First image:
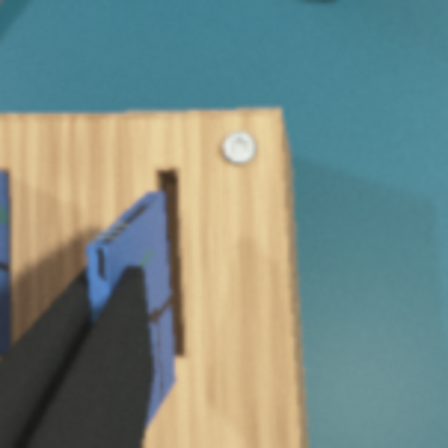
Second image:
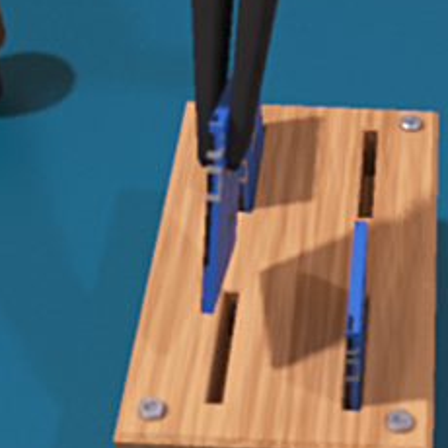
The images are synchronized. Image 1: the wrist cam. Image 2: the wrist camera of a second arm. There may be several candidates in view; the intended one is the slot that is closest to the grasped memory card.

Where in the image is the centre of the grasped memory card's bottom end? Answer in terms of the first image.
[161, 287]
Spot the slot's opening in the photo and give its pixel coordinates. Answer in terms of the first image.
[169, 262]
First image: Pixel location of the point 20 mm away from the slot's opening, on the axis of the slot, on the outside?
[149, 245]
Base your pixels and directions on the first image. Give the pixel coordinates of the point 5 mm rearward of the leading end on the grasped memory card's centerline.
[153, 297]
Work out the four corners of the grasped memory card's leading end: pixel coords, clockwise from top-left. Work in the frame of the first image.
[147, 191], [164, 191], [176, 380], [159, 380]
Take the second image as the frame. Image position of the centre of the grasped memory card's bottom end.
[219, 277]
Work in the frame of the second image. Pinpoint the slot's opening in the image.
[223, 344]
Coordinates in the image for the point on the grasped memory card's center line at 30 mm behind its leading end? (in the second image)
[228, 105]
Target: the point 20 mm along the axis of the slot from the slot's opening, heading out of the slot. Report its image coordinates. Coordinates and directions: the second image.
[213, 264]
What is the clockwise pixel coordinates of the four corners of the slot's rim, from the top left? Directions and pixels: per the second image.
[223, 289], [239, 290], [222, 402], [205, 401]
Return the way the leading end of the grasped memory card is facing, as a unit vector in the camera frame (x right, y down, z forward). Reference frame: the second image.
[-0.11, 0.83, 0.54]
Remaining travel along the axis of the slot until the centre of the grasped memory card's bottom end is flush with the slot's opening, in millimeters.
12.2 mm
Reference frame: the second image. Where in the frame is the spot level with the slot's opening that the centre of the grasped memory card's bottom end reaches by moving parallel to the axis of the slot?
[224, 324]
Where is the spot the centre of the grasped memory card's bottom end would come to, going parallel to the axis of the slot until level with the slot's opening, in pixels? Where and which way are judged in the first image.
[172, 294]
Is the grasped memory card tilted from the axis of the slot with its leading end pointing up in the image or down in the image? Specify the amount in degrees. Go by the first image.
Up, 19 deg
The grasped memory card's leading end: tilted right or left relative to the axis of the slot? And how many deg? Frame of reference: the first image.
Right, 3 deg
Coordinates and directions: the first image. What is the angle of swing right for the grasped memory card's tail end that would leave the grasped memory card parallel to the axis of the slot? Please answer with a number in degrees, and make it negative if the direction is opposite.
+3
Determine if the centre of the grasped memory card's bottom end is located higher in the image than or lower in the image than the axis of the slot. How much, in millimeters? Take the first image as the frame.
Lower, 4.3 mm
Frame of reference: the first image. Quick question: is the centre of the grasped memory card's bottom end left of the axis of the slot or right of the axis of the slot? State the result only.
Right
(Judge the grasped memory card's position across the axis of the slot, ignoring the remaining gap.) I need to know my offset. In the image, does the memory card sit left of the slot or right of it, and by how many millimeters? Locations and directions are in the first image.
Right of it, 0.6 mm
